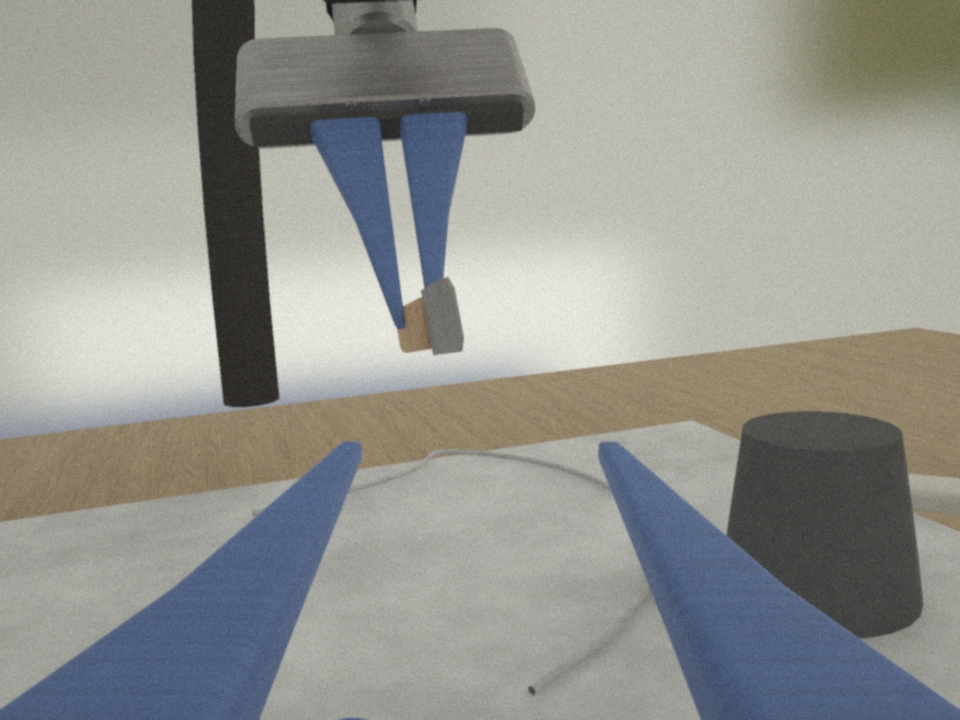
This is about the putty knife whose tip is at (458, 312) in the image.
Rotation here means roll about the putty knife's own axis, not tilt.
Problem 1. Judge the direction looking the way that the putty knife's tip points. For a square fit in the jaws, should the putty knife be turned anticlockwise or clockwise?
Anticlockwise
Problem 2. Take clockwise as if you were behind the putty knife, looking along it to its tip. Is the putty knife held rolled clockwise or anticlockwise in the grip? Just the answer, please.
Clockwise
